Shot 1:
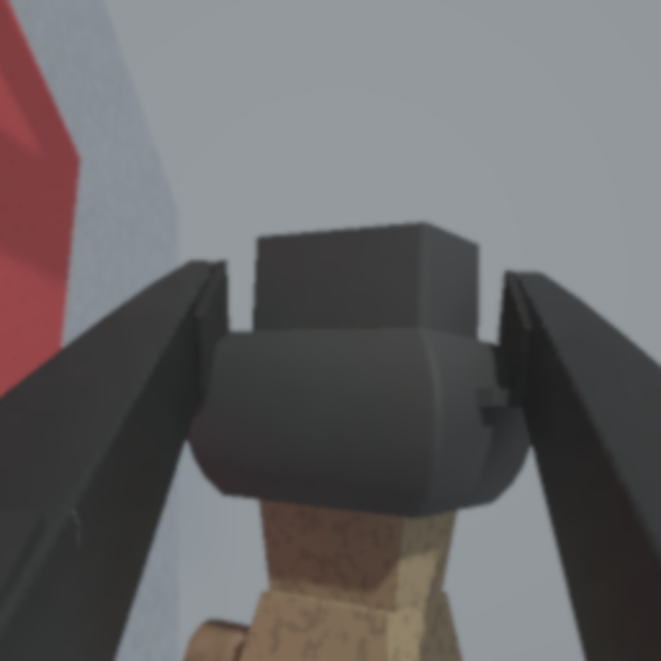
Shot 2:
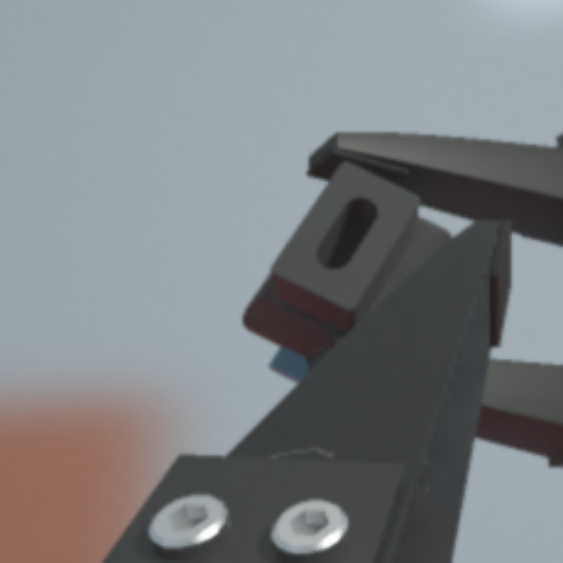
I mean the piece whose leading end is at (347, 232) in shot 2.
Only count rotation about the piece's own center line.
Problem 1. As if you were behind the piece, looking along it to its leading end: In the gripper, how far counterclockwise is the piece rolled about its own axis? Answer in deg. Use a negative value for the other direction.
31
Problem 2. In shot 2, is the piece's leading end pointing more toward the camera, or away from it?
Toward
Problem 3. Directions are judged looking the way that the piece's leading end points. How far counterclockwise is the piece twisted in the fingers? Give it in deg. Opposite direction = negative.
31
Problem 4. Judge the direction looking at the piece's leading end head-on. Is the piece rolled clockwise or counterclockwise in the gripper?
Clockwise
